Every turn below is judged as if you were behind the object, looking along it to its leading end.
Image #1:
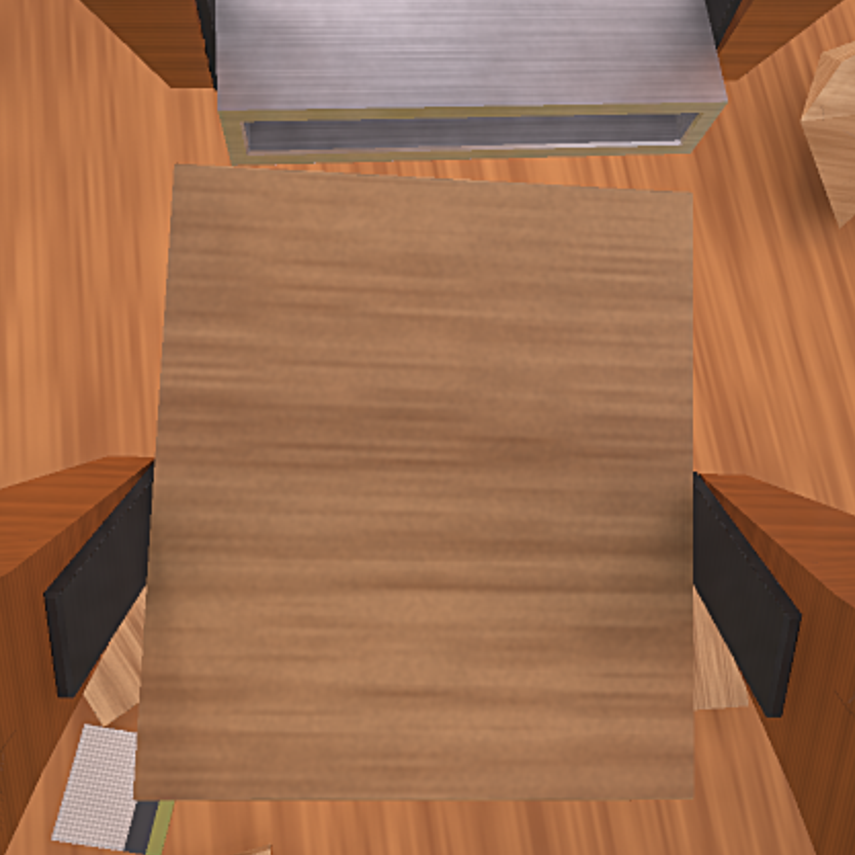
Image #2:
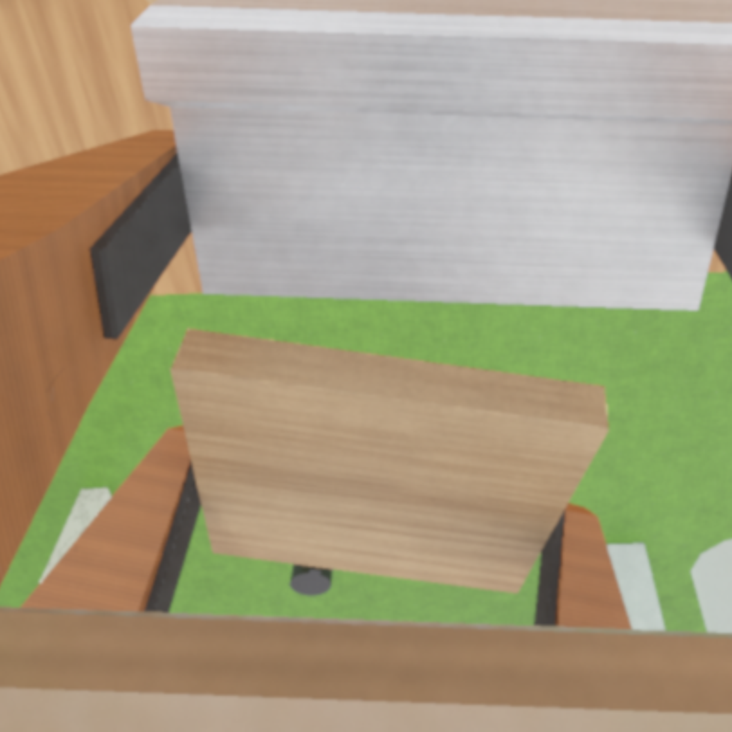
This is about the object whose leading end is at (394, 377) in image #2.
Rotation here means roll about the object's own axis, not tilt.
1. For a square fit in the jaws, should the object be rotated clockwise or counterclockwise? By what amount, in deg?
counterclockwise, 4°
